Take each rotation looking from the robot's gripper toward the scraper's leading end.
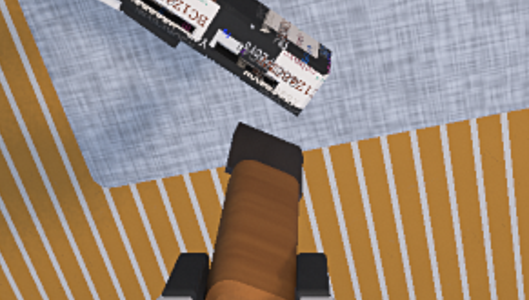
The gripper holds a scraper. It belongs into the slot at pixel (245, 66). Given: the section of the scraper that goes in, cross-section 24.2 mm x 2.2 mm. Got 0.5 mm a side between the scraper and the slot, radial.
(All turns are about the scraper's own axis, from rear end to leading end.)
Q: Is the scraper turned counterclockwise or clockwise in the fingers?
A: clockwise
